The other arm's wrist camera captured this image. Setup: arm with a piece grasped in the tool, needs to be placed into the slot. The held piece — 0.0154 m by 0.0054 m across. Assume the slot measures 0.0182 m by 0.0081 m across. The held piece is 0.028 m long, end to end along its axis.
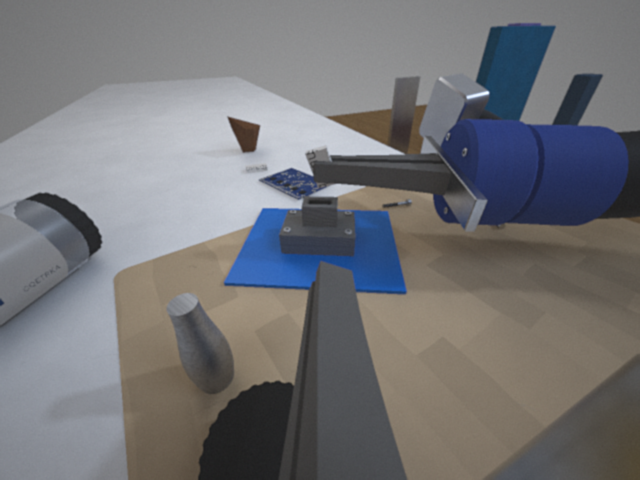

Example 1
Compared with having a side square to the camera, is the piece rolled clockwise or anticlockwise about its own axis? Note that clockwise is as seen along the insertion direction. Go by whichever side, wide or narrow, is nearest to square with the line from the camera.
clockwise
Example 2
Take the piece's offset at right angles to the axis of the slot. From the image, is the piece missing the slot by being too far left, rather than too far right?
No
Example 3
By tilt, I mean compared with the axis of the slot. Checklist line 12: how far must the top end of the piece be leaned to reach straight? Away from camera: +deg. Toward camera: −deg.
5.6°
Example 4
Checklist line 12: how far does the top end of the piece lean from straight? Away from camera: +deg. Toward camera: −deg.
-5.6°
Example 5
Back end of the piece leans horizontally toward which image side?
Left
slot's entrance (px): (320, 201)
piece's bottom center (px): (328, 184)
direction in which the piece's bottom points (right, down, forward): [0.32, 0.71, 0.63]
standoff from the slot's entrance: 14 mm
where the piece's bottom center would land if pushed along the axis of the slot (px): (328, 200)
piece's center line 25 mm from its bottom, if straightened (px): (327, 151)
